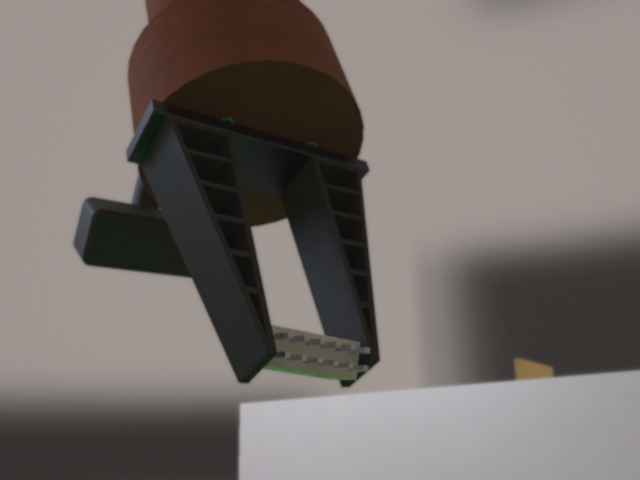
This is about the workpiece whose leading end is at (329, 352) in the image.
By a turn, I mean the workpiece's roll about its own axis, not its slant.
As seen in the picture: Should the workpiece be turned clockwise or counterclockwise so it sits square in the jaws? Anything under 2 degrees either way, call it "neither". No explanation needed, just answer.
Counterclockwise
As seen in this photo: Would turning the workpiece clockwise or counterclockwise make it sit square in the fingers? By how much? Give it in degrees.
Counterclockwise, 5 degrees
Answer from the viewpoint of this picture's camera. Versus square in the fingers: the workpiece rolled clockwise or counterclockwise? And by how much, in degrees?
Clockwise, 5 degrees
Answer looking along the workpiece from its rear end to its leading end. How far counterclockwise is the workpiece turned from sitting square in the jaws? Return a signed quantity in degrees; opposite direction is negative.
5
